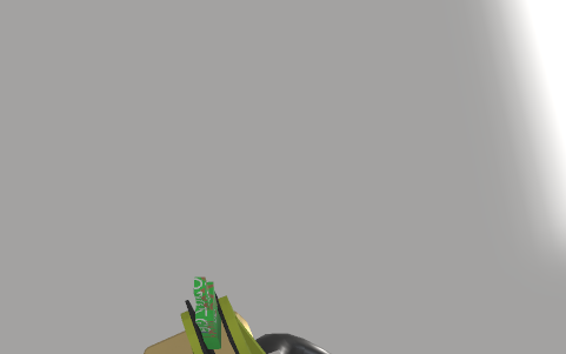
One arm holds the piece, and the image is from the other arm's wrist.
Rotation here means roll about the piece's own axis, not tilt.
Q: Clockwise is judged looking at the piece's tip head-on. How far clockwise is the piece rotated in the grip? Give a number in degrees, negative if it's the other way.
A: +19
